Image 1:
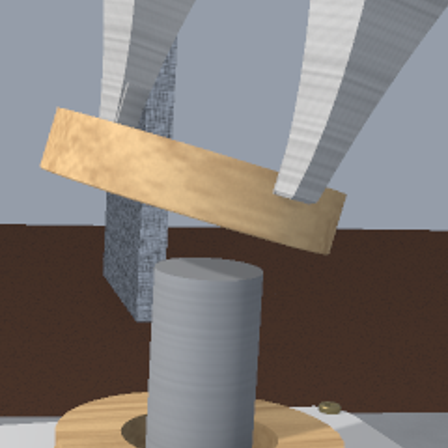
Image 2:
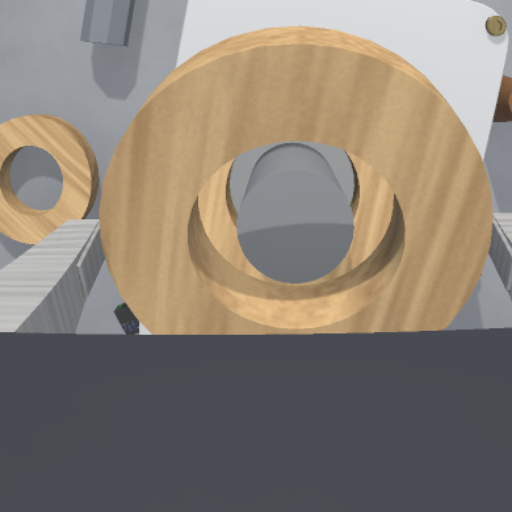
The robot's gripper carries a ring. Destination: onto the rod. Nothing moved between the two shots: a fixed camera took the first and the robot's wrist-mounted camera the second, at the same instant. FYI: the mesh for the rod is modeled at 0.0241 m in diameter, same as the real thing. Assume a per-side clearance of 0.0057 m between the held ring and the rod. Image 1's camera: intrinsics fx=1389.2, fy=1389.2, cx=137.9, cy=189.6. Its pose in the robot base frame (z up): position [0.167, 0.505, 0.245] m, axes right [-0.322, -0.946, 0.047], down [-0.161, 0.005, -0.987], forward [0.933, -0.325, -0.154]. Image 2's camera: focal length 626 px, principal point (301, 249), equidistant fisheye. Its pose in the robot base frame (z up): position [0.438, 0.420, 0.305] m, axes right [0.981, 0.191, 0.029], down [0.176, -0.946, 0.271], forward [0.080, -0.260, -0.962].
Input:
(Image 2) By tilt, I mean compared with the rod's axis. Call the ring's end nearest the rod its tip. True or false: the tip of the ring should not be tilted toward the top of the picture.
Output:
True
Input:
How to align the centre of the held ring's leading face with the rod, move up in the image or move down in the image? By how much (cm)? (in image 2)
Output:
Down, 0.76 cm
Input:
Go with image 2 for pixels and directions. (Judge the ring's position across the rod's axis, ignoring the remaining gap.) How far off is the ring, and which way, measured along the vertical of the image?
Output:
7.6 mm toward the top
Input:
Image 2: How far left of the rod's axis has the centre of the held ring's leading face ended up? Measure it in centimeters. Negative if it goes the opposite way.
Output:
0.02
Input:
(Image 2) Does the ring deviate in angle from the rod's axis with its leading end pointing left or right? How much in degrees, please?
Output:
Right, 1°
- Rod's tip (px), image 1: (208, 268)
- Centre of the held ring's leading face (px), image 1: (183, 210)
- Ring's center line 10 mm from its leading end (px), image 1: (196, 166)
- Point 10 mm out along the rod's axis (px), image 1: (211, 224)
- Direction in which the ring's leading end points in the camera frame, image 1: [-0.29, 0.96, 0.02]
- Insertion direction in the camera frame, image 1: [-0.05, 0.99, 0.15]
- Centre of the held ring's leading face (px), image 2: (295, 204)
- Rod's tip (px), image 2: (295, 227)
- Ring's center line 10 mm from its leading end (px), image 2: (296, 232)
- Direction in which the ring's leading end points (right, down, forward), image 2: [-0.01, -0.52, 0.85]
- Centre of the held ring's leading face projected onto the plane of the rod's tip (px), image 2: (294, 191)
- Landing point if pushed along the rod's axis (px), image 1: (180, 271)
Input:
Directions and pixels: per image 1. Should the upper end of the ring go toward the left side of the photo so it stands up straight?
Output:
Yes
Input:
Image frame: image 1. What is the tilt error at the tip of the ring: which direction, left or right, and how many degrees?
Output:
Left, 14°
